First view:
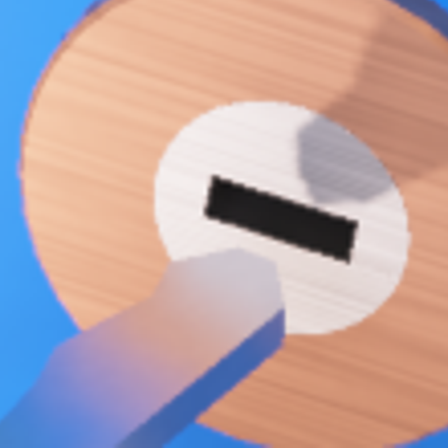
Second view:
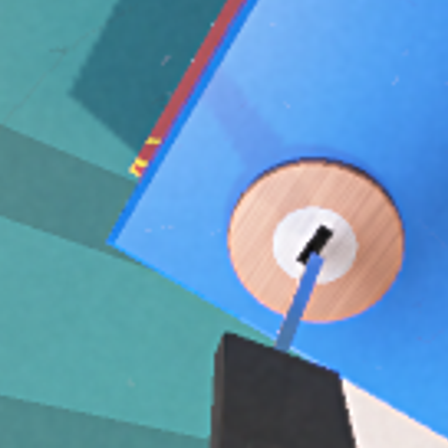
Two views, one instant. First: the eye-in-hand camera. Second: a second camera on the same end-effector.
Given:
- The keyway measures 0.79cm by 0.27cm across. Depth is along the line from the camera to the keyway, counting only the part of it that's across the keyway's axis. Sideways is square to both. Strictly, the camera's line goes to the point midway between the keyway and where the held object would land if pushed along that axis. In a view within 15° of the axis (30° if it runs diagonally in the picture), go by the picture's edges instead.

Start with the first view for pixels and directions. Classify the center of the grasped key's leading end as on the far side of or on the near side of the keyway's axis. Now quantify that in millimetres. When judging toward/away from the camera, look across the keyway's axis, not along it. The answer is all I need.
far side, 1 mm
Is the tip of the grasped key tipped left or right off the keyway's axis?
right
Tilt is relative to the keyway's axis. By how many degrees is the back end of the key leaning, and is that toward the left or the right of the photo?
17°, toward the left.
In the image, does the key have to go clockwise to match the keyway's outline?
Yes.
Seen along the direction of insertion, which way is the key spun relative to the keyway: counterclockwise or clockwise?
It's spun counterclockwise.
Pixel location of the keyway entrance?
(280, 218)
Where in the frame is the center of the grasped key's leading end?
(256, 273)
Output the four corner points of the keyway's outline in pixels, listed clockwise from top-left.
(211, 172), (359, 220), (350, 264), (202, 216)
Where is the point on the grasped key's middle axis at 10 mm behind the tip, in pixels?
(135, 369)
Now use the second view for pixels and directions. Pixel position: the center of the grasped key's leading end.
(316, 258)
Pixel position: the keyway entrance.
(314, 246)
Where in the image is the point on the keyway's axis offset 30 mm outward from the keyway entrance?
(293, 339)
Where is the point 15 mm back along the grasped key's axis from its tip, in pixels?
(290, 322)
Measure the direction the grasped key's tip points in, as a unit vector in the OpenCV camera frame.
[0.29, -0.73, 0.61]
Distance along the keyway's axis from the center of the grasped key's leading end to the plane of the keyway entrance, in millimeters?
4 mm
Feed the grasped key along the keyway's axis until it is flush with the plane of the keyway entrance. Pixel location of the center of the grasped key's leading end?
(318, 248)
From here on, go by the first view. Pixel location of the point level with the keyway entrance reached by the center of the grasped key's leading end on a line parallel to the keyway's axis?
(278, 230)
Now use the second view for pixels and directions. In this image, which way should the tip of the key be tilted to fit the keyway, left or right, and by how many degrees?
Left, 6 degrees
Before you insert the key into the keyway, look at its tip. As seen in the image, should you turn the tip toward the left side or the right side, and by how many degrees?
The left side, 6 degrees
